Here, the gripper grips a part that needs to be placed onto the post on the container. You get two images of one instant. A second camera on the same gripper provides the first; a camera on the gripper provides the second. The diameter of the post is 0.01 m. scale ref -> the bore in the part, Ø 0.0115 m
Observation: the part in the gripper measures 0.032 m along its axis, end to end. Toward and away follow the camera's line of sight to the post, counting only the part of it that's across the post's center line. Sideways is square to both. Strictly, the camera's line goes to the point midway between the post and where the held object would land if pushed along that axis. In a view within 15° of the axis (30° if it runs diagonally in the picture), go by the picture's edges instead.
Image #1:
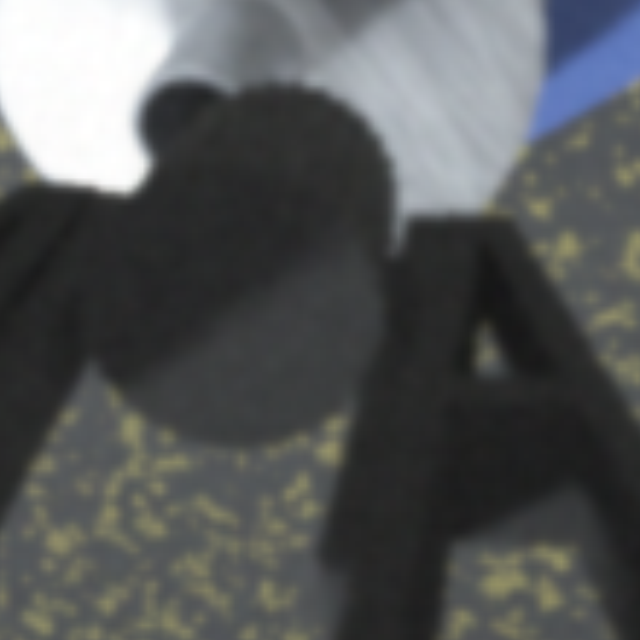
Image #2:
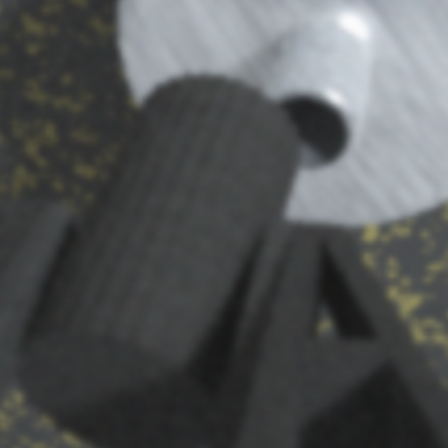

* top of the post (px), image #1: (193,130)
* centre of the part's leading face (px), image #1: (283,191)
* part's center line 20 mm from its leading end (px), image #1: (252,257)
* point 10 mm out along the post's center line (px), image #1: (161,185)
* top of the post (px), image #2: (306,133)
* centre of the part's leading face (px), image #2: (218,139)
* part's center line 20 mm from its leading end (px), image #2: (158,290)
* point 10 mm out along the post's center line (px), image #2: (293,183)
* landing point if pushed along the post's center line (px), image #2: (229,113)
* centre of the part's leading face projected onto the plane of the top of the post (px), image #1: (297,160)

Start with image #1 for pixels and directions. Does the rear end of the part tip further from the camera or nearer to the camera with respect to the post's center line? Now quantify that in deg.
13° nearer

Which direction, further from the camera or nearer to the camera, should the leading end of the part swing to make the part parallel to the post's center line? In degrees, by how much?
13° nearer

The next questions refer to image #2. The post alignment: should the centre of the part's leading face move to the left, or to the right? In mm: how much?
7.5 mm right
